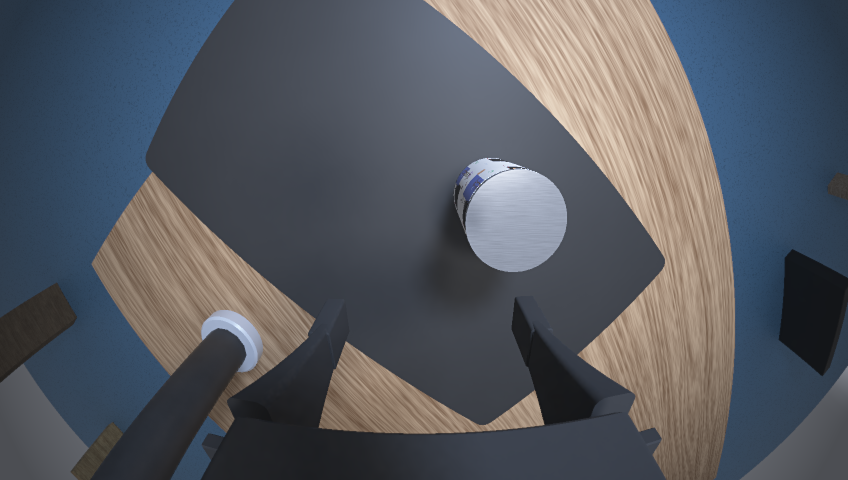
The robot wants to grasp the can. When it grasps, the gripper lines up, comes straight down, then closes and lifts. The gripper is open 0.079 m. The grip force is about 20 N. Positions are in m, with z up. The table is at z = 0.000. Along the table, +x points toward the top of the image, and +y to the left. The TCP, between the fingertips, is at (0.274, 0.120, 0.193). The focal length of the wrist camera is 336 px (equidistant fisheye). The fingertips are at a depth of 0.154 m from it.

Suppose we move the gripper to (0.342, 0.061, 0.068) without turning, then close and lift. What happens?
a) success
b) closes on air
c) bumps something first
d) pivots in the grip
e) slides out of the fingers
e

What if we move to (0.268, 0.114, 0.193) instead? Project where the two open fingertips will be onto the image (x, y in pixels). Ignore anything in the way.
(361, 327) and (523, 324)

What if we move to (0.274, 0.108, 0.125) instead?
(388, 263) and (507, 261)
